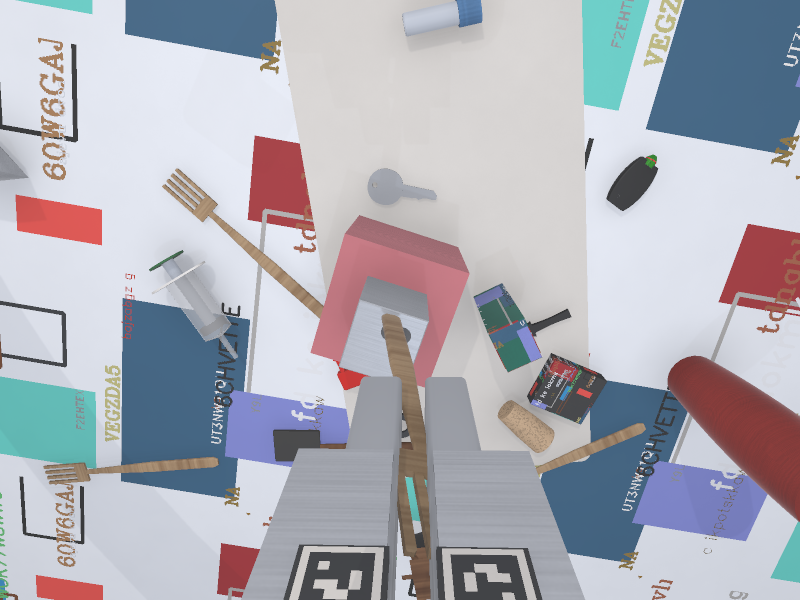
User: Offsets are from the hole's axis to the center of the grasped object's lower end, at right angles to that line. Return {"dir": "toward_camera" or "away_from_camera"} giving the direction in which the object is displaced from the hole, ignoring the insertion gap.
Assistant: {"dir": "toward_camera"}
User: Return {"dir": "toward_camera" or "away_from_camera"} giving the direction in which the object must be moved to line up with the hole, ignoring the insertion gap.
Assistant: {"dir": "away_from_camera"}
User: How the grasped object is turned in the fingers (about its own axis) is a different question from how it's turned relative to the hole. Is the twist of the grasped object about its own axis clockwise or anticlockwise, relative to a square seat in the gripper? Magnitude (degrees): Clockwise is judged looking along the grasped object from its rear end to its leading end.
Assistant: 15 deg clockwise
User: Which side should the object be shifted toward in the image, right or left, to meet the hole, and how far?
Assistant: Right, 4.0 mm
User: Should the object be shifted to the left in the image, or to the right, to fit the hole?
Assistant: It should be shifted to the right.
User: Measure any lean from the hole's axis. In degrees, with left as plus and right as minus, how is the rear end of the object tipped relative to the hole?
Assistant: -7°
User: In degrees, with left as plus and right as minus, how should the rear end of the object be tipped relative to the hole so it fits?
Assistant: +7°
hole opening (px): [396, 334]
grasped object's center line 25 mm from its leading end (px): [394, 333]
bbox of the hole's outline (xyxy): [380, 323, 411, 344]
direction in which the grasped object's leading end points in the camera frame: [-0.09, -0.30, 0.95]
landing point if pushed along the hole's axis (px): [390, 315]
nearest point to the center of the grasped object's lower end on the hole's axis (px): [395, 335]
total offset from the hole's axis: 1.07 cm
